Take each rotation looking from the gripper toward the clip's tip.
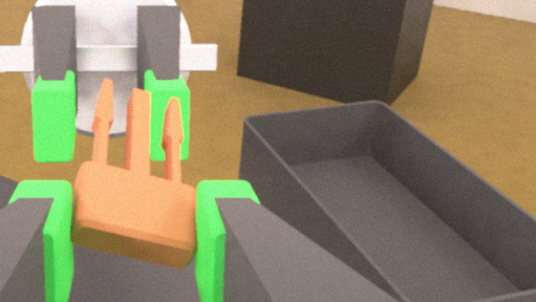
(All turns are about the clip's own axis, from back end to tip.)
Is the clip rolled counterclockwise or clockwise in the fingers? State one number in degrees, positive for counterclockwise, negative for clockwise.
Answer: -18.1
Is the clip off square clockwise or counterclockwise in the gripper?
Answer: clockwise
